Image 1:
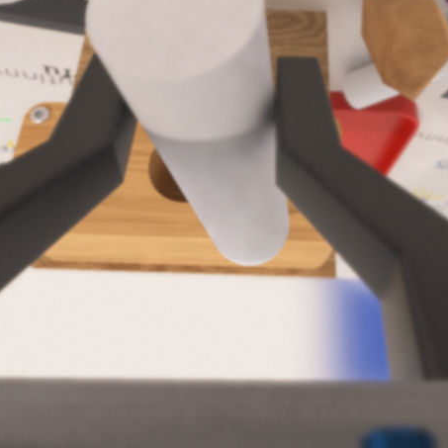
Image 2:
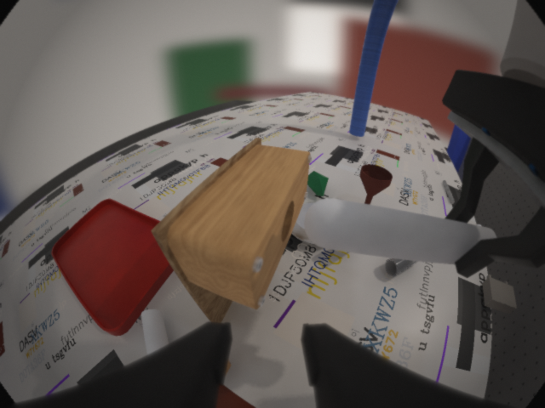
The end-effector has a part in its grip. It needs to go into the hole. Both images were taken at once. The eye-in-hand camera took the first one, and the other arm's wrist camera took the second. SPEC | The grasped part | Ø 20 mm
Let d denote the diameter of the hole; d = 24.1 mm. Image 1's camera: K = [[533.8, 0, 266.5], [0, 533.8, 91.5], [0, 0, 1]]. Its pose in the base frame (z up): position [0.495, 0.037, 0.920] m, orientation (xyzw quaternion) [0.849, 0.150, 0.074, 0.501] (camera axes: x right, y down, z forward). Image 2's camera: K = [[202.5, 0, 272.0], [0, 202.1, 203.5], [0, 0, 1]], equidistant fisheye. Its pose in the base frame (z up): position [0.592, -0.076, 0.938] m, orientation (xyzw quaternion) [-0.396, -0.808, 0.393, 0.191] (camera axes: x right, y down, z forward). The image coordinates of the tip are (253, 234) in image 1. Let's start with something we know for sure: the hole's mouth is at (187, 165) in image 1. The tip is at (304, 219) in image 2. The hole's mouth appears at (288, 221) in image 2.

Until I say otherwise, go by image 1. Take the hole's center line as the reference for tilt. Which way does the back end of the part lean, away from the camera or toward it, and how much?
Away from the camera, 1.8 degrees.
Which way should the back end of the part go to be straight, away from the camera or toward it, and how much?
Toward the camera, 1.8 degrees.
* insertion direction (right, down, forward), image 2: [-0.94, -0.21, 0.27]
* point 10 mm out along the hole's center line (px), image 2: (305, 225)
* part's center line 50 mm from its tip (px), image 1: (229, 164)
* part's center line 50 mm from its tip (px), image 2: (417, 237)
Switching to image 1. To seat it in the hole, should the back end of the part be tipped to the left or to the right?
right
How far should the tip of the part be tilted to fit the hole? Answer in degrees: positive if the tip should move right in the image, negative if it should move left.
-5.2°
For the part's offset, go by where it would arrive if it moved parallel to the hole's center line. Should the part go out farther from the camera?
Yes
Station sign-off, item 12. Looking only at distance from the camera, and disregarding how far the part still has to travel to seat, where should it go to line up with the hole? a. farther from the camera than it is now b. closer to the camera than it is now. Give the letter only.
a
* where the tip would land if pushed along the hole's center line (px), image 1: (253, 245)
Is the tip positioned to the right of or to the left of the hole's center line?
right
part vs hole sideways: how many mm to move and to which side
15.4 mm, left
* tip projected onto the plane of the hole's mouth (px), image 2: (275, 212)
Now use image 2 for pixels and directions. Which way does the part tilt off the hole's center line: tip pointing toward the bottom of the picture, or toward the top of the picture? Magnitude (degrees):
down, 3.3°
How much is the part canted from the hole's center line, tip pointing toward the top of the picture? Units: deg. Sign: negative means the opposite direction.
-3.3
